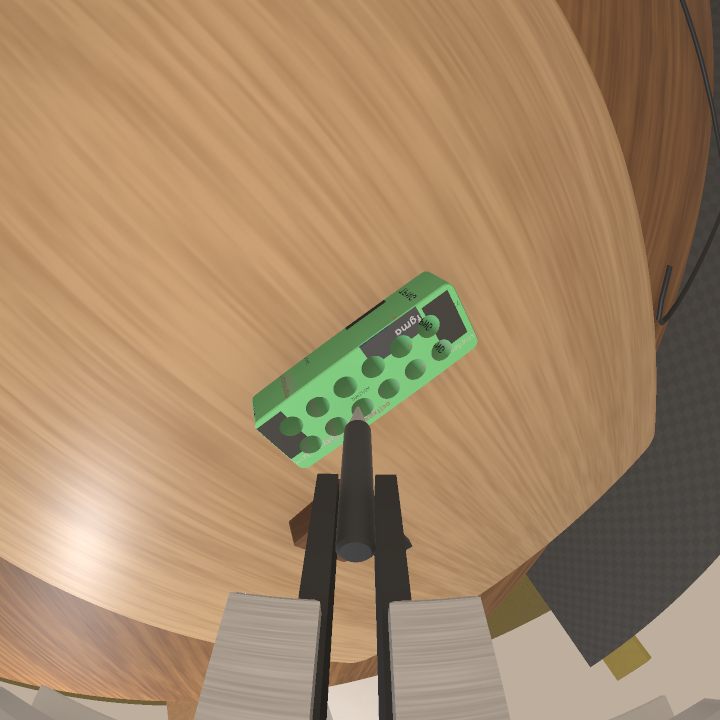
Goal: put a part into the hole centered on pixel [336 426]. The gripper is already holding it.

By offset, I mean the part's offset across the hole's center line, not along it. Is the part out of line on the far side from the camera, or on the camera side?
On the camera side, 6 mm.

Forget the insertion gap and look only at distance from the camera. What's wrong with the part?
Too close to the camera.

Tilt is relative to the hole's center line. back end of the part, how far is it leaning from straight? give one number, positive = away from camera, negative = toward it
-13°

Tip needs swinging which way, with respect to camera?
Toward the camera.

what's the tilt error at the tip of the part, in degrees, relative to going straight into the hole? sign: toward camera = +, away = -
-13°

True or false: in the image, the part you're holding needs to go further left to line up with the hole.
True

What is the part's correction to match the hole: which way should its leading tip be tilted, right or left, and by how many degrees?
Left, 14 degrees

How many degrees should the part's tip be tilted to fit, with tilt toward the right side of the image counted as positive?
-14°

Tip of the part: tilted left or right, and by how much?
Right by 14°
